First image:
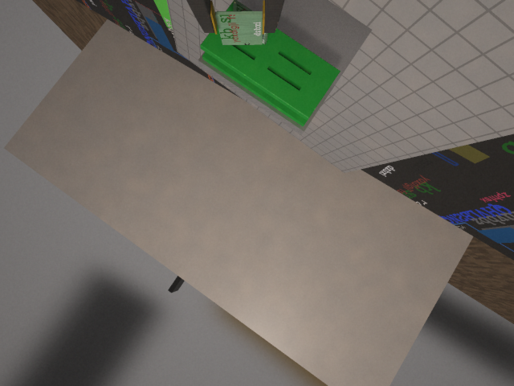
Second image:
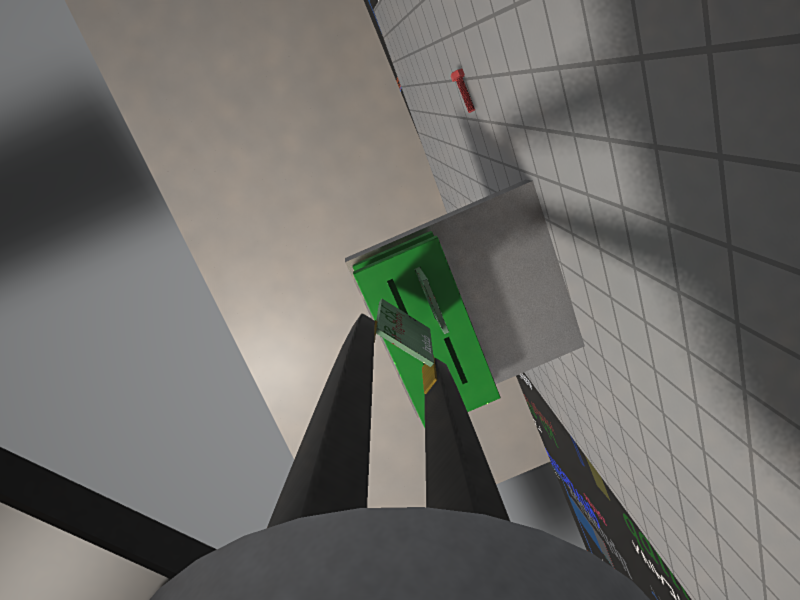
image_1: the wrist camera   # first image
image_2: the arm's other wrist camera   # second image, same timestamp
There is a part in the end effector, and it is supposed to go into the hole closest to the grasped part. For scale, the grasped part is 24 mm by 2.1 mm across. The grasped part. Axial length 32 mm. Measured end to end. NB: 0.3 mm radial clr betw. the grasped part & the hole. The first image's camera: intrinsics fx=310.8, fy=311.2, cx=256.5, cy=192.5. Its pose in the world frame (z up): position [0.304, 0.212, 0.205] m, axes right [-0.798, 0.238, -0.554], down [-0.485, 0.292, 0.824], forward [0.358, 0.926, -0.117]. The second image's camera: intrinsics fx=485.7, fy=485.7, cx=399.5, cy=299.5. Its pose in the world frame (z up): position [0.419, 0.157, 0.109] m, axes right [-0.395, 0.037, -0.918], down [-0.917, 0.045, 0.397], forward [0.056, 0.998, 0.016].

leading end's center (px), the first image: (242, 43)
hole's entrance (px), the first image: (239, 47)
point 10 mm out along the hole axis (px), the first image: (239, 38)
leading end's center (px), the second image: (404, 315)
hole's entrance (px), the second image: (400, 305)
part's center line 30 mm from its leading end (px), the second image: (404, 345)
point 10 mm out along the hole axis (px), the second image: (403, 312)
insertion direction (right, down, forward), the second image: [-0.11, -0.29, 0.95]
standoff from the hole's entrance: 7.1 mm
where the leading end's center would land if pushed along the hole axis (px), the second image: (402, 310)
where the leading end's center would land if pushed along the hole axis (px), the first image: (242, 49)

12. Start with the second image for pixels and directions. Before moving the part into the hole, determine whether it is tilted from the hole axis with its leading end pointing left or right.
right

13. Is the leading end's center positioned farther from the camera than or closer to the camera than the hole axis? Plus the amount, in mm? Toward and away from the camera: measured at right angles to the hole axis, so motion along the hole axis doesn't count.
farther, 2.4 mm

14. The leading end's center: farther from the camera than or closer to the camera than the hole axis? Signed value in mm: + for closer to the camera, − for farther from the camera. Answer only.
-2.4

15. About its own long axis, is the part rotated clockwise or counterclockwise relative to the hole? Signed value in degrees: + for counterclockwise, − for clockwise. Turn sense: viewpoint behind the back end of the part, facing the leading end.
34

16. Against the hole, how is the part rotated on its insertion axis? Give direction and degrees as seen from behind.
Anticlockwise 34°

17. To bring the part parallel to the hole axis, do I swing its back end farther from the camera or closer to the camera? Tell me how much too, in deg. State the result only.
0 deg

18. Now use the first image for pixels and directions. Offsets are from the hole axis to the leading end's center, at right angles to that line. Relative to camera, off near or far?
Near
